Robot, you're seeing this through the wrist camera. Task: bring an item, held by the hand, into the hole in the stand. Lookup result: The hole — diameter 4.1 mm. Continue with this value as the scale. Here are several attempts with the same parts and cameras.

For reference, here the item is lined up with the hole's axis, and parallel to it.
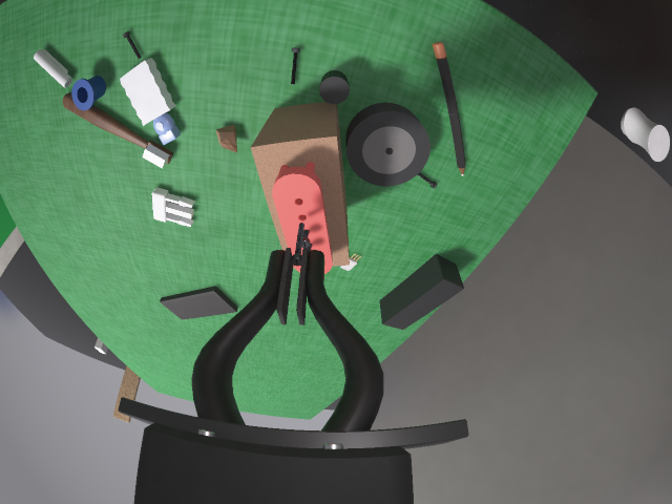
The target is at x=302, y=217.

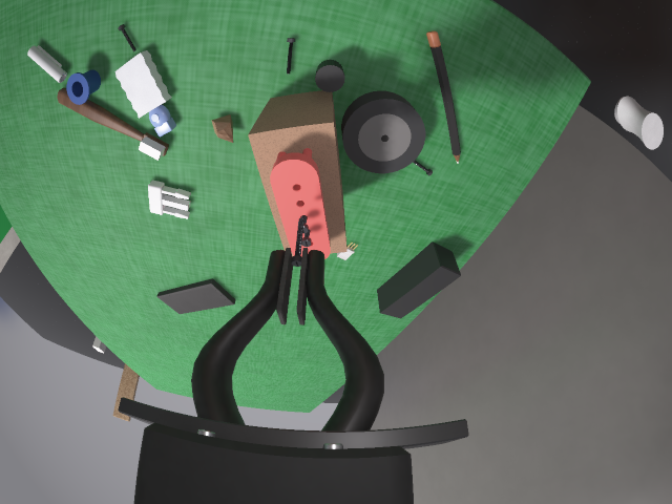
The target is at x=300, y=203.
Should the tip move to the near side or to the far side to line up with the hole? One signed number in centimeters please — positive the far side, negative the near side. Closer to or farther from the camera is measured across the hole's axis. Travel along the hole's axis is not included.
-0.1

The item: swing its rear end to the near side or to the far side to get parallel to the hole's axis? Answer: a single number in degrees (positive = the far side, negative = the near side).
-9
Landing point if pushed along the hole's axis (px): x=302, y=205
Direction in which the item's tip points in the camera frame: [0.01, -0.84, 0.54]
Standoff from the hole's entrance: 1.2 cm

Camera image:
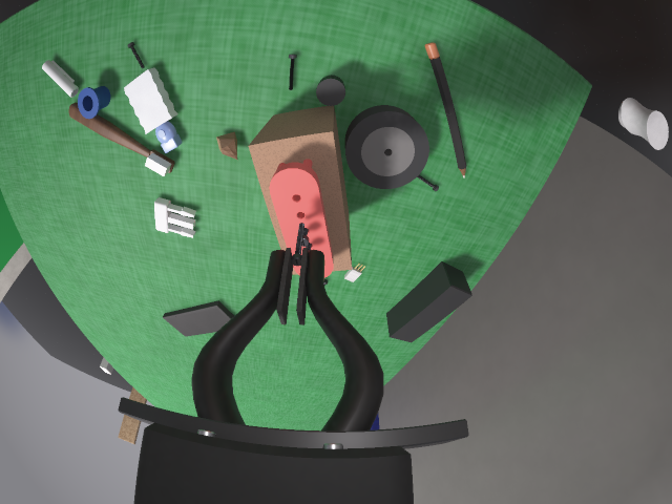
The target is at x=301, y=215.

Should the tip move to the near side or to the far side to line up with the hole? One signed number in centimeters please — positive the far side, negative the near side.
-0.3

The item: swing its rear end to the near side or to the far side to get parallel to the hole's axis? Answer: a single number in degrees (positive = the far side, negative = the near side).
-5
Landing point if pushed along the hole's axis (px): x=302, y=220
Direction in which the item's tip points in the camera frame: [0.00, -0.73, 0.68]
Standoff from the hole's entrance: 0.4 cm

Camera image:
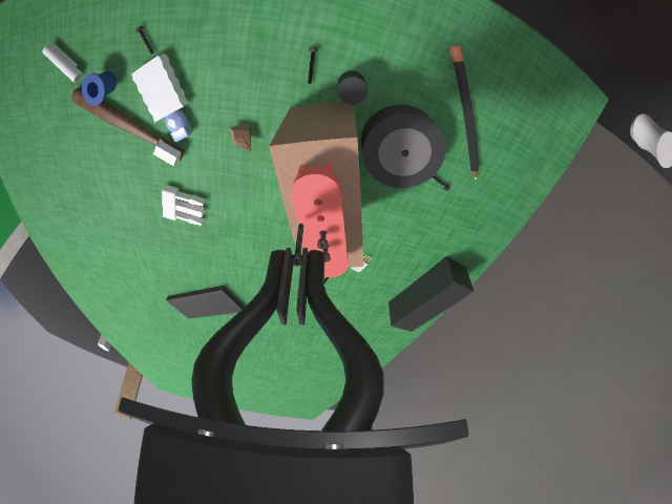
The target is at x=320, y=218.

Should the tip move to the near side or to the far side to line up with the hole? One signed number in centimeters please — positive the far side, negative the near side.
-0.2

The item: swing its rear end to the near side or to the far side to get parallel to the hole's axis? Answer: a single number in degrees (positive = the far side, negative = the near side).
+2
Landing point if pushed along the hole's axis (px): x=302, y=219
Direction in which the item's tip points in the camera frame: [-0.02, -0.71, 0.70]
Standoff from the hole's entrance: 0.5 cm

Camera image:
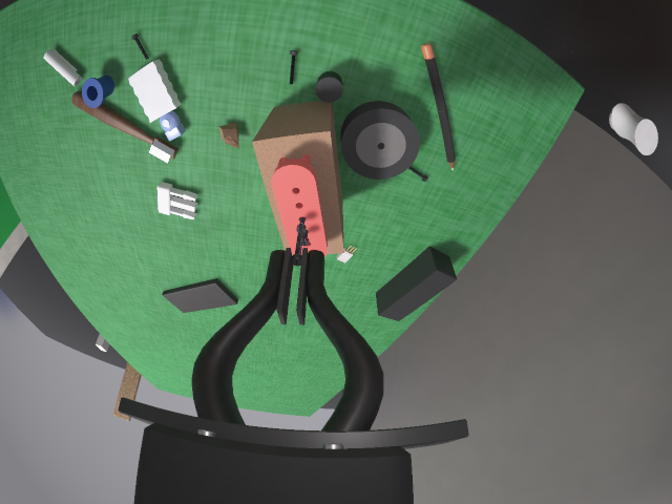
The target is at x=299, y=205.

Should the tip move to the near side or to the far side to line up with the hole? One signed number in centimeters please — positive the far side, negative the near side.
+0.4

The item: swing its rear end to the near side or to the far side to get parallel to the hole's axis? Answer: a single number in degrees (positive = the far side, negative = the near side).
0
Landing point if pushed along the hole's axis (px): x=305, y=201
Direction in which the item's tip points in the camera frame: [0.00, -0.73, 0.68]
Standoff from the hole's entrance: 2.0 cm

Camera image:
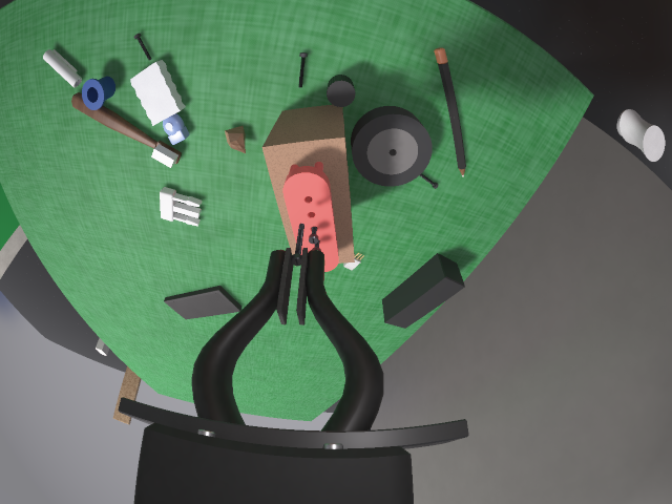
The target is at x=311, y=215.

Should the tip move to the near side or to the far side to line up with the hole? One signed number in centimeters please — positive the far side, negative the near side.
+0.2

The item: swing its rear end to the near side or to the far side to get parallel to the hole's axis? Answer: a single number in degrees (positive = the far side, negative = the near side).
0
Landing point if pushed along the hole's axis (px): x=303, y=211
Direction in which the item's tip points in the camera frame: [0.00, -0.72, 0.69]
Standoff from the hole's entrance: 1.2 cm
